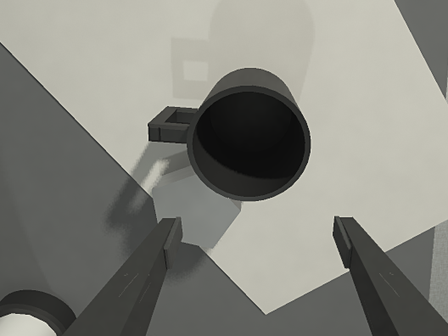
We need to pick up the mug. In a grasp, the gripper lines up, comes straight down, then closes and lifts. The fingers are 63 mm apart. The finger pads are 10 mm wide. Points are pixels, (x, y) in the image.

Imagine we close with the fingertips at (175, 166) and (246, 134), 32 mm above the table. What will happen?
It's held firmly, and lifts cleanly.
